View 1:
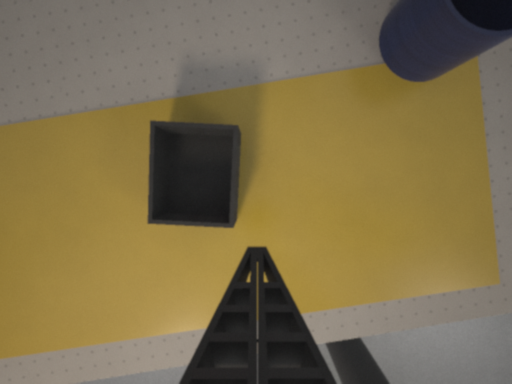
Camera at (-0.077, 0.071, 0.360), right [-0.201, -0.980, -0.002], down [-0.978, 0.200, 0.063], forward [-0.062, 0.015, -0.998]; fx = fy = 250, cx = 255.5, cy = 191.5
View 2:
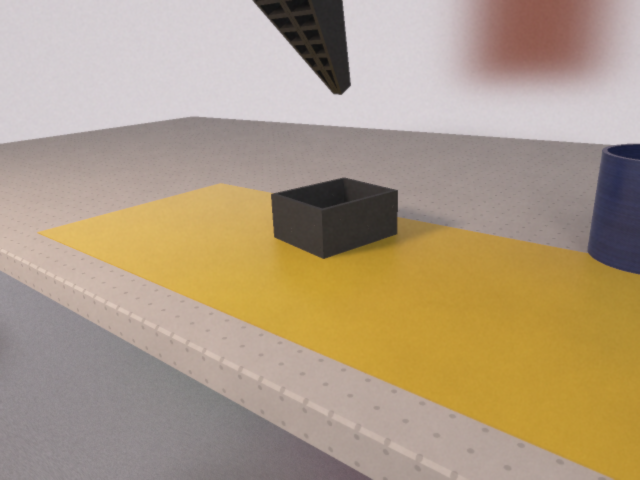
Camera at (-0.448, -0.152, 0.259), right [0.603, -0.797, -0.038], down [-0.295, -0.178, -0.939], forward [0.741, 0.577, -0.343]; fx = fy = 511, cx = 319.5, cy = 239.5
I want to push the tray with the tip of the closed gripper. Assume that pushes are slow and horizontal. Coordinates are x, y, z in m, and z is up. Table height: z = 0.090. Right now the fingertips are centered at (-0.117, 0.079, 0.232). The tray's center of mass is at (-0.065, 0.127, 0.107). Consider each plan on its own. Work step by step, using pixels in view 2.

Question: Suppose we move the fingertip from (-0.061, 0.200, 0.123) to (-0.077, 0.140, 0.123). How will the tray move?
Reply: Center of mass: (334, 219)
Path: (279, 193) to (316, 204)
Looking along the push, its line passes 0.015 m right of the center of mass.
Pushing on the right turns it counterclockwise.
Answer: It slides, and turns counterclockwise by about 25° (seen from above).

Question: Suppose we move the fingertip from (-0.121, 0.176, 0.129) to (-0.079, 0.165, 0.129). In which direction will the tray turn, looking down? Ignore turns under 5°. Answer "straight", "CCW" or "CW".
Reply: Center of mass: (334, 219)
Path: (256, 204) to (294, 195)
Looking along the push, its line passes 0.033 m left of the center of mass.
Pushing on the left turns it clockwise.
Answer: CW
